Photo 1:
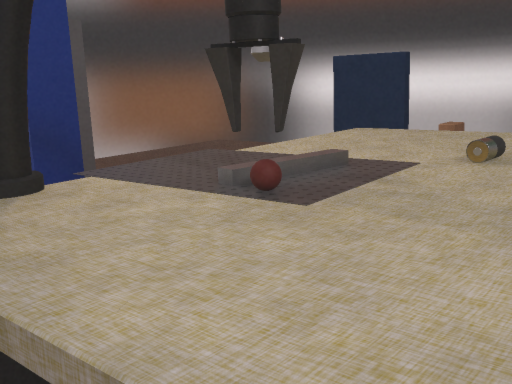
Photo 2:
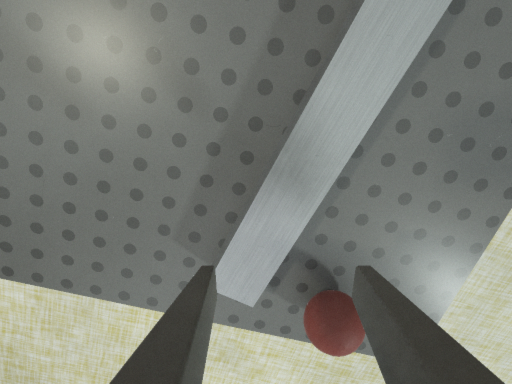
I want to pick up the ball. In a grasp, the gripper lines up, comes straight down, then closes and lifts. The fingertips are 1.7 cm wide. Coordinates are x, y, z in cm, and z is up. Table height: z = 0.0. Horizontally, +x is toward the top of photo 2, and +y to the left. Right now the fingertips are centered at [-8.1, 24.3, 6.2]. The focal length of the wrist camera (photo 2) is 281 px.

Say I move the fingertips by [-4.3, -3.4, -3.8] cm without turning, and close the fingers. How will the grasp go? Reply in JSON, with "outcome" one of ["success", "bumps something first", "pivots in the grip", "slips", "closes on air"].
{"outcome": "slips"}

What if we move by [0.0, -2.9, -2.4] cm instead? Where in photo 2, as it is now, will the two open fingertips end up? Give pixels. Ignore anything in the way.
[285, 249] and [400, 249]

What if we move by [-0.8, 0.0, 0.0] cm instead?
[217, 298] and [351, 298]

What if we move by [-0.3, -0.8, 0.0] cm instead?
[236, 287] and [373, 287]

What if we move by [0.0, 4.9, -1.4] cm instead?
[110, 260] and [231, 260]
